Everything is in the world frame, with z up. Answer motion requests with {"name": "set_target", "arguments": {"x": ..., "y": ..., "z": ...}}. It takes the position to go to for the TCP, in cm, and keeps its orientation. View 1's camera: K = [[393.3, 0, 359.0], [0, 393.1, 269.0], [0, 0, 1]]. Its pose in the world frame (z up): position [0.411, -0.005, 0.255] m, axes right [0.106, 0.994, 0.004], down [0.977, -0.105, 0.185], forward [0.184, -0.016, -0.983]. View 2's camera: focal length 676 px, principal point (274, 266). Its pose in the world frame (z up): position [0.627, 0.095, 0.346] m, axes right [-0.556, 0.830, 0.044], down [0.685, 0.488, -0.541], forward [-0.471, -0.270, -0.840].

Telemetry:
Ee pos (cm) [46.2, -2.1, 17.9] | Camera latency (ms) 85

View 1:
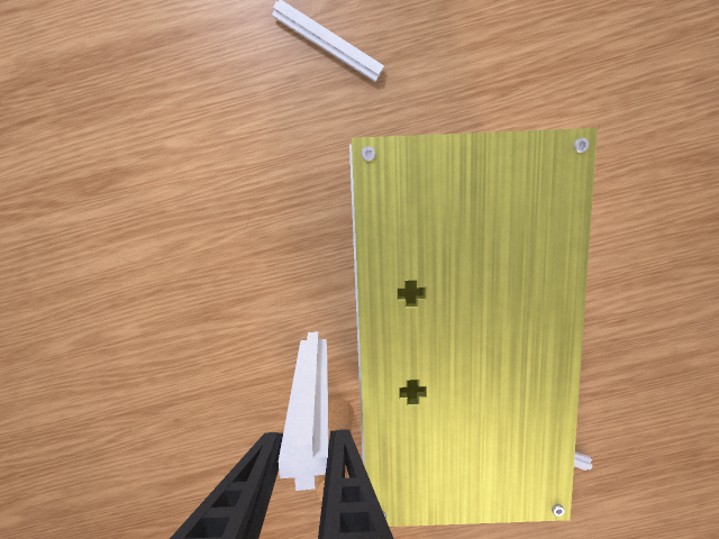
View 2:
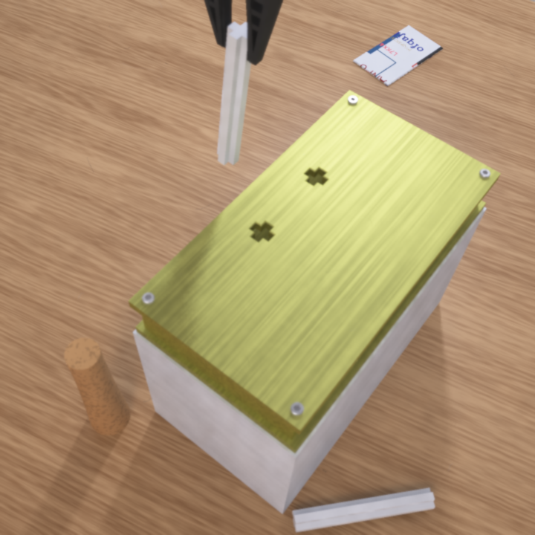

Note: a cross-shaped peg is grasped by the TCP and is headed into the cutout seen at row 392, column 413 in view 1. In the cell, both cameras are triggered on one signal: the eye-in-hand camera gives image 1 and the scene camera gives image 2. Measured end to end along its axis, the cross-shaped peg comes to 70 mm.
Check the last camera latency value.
85 ms
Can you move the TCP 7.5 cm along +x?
{"name": "set_target", "arguments": {"x": 53.7, "y": -2.1, "z": 17.9}}
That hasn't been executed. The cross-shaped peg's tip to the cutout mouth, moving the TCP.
{"name": "set_target", "arguments": {"x": 48.6, "y": 1.4, "z": 17.8}}
